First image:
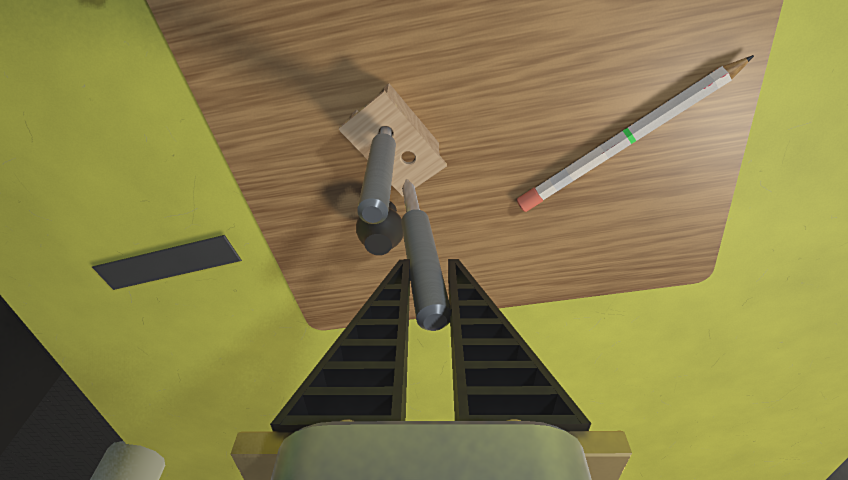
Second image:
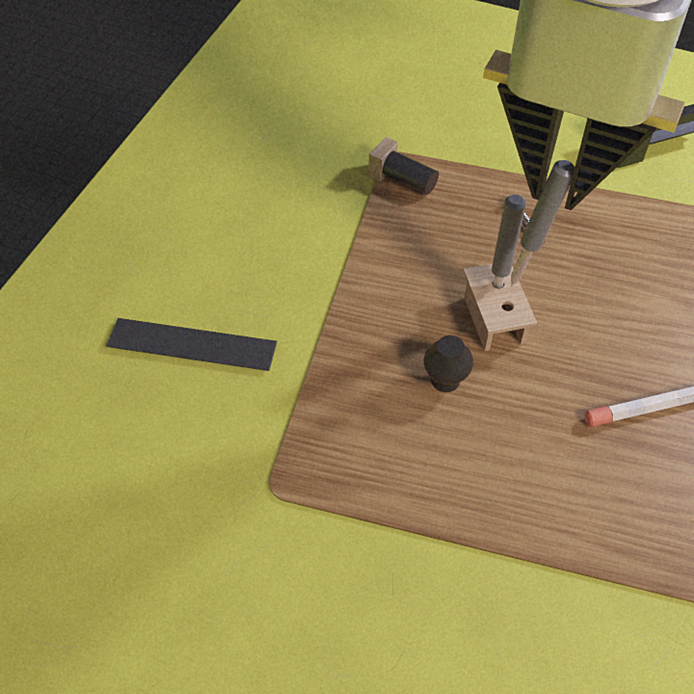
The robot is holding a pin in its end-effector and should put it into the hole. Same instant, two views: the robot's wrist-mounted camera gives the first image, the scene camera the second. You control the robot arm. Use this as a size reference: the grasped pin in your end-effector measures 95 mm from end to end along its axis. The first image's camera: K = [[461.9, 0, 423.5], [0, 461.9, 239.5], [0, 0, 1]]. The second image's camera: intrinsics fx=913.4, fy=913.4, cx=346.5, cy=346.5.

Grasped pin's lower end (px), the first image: (406, 179)
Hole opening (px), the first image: (408, 158)
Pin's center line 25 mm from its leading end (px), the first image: (412, 206)
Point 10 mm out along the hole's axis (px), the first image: (407, 167)
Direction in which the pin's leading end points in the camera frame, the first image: [-0.12, -0.57, 0.81]
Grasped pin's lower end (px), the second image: (511, 286)
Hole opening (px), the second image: (507, 305)
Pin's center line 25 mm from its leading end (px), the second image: (524, 257)
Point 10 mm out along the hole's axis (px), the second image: (509, 295)
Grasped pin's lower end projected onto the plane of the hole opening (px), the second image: (506, 307)
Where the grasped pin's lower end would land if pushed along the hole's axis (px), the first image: (408, 160)
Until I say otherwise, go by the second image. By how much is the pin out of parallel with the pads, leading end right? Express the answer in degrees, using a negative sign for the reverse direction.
-7
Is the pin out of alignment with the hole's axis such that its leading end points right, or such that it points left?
Left
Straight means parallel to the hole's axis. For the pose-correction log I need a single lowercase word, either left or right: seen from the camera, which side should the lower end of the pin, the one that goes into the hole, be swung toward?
right
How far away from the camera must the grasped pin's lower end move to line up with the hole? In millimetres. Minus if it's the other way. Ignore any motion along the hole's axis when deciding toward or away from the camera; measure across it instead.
1
